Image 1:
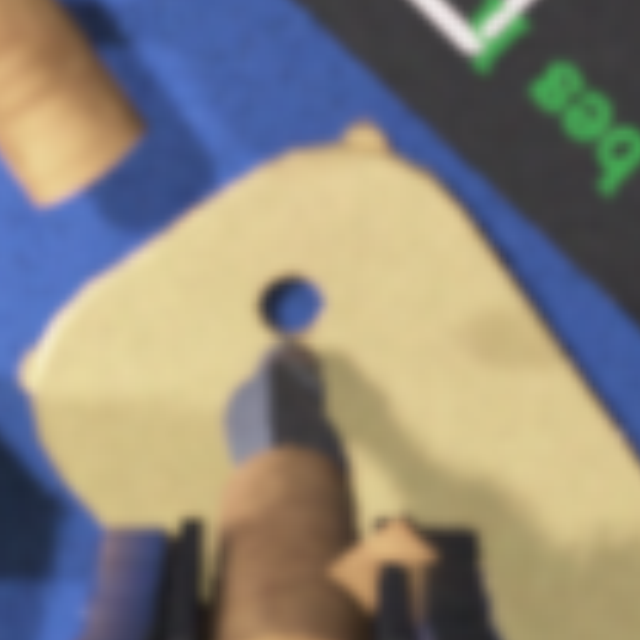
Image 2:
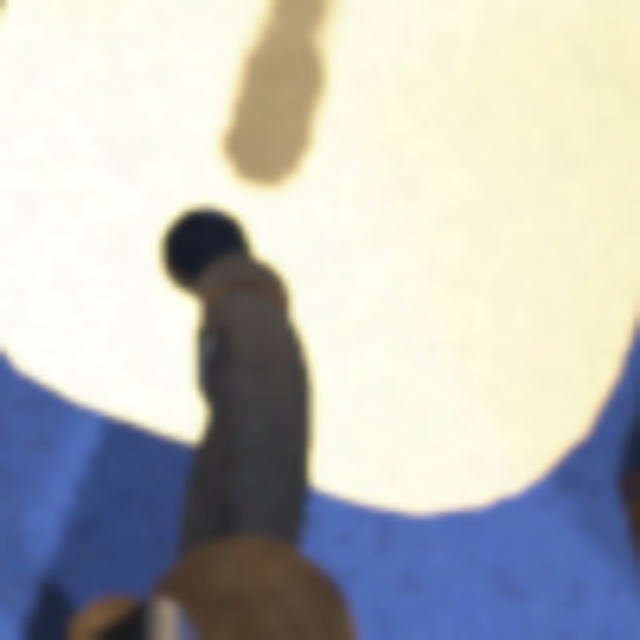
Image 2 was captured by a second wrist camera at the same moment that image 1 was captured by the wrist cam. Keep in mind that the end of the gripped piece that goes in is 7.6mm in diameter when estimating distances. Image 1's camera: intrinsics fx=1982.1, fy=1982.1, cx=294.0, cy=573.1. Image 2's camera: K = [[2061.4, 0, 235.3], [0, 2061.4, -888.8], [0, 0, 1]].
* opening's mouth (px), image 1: (291, 307)
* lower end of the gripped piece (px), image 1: (290, 370)
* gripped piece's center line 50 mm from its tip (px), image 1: (288, 580)
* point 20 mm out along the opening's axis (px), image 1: (290, 373)
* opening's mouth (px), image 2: (205, 252)
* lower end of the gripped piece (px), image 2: (244, 299)
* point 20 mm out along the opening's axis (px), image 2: (201, 406)
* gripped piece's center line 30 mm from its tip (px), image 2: (246, 579)
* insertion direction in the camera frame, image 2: [0.00, 0.00, 1.00]
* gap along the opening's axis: 10.2 mm
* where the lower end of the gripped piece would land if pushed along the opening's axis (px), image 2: (243, 228)
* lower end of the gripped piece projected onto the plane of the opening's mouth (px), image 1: (290, 337)

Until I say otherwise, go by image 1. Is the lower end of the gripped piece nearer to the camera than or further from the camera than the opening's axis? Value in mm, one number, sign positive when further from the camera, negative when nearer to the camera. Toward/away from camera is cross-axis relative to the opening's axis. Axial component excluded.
3.7

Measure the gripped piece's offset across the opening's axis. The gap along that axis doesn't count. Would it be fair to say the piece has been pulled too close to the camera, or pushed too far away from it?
pushed

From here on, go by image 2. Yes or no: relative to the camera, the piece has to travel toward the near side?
No

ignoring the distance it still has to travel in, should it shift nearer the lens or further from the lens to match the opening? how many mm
further from the lens, 2.0 mm
